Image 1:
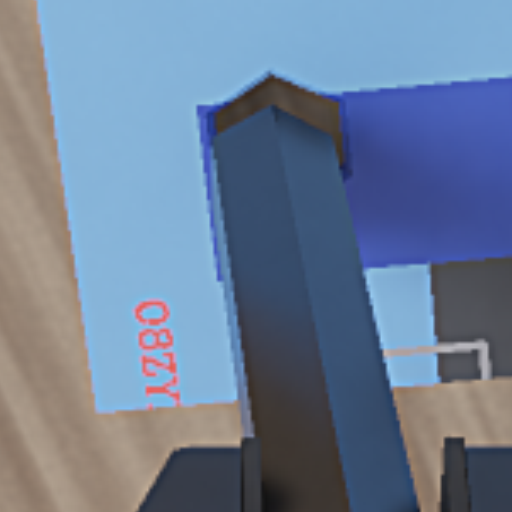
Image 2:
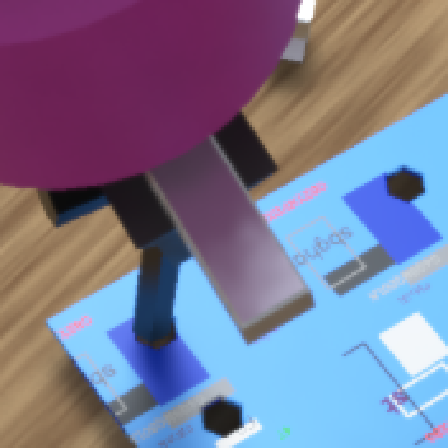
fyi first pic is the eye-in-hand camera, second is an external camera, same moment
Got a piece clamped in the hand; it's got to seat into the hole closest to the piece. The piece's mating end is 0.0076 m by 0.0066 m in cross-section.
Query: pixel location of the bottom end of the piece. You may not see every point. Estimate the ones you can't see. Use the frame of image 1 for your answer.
(270,166)
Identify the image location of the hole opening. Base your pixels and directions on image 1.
(279,144)
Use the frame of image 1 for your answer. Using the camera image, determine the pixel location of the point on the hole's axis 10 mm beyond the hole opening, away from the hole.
(276,217)
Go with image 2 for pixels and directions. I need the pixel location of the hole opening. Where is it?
(155,328)
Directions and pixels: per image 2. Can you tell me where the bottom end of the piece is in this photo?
(151,324)
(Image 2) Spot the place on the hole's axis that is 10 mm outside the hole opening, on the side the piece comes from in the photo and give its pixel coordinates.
(156,300)
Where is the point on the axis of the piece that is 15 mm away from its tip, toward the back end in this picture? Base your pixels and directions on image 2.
(156,287)
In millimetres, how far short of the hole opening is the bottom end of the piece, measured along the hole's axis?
1 mm
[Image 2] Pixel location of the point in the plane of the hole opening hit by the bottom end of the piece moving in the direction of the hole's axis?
(151,328)
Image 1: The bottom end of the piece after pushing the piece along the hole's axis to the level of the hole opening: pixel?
(271,157)
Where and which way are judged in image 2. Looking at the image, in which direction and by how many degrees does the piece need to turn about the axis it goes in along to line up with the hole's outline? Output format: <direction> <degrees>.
counterclockwise 6
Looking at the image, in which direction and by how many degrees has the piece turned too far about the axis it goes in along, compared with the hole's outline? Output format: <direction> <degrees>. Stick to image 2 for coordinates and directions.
clockwise 6
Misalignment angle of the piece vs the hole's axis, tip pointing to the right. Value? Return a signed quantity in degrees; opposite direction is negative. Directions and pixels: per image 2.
-3
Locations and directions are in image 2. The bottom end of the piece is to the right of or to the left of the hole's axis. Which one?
Left
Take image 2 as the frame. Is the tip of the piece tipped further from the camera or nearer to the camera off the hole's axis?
Further
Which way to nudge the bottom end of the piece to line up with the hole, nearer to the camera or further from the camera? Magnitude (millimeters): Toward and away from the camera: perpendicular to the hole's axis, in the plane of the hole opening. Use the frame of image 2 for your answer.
0 mm
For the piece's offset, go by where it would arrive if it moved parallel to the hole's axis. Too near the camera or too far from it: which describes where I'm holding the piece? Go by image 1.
Too far from it.
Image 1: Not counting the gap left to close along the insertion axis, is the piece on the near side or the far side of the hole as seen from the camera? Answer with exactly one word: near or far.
far
